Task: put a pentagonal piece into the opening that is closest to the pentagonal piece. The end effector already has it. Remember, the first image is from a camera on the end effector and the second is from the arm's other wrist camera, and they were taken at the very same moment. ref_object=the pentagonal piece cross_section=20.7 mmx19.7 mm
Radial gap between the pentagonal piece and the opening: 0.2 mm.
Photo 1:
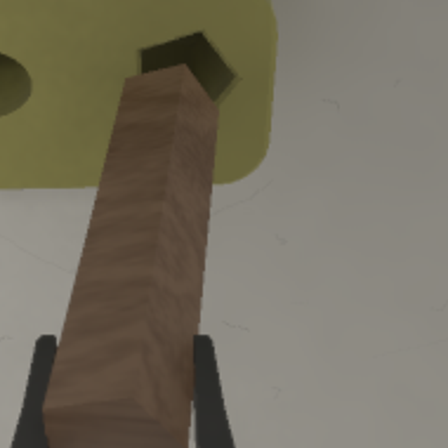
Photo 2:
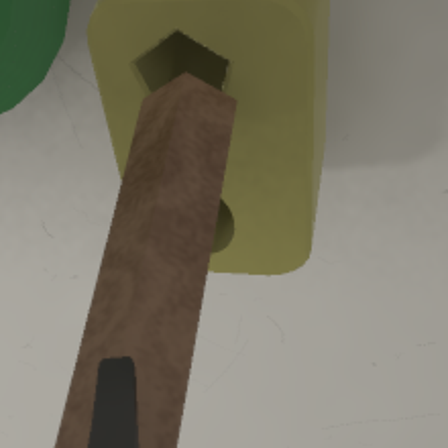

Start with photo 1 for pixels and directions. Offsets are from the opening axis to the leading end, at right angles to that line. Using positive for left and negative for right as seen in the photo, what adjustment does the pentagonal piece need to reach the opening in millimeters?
-3.7 mm
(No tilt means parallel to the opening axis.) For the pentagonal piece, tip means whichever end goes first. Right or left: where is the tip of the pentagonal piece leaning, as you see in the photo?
right
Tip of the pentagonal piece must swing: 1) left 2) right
1
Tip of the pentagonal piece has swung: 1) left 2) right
2
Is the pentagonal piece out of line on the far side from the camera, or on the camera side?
On the far side from the camera, 2.6 mm.
